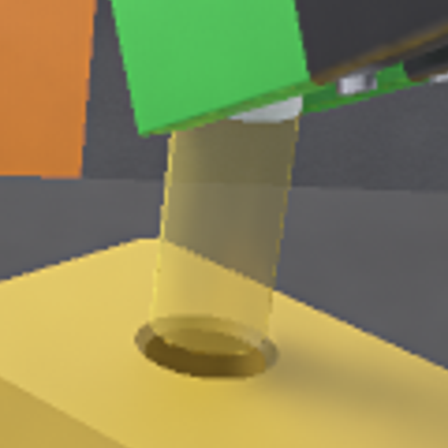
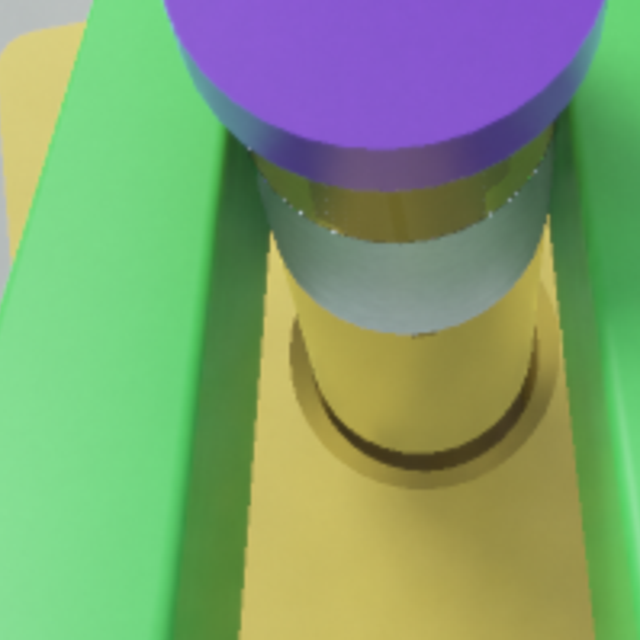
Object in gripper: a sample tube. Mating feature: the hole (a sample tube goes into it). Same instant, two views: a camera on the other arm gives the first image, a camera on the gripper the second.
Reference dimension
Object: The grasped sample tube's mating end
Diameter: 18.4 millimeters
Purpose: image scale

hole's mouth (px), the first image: (206, 346)
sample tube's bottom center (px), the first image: (207, 332)
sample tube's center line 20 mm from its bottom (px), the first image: (223, 213)
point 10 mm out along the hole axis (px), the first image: (214, 288)
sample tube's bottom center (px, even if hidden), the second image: (421, 340)
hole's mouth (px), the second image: (425, 347)
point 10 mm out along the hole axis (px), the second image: (422, 315)
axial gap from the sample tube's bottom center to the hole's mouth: 2.5 mm
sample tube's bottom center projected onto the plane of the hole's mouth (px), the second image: (422, 348)
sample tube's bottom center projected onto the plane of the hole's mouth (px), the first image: (205, 346)
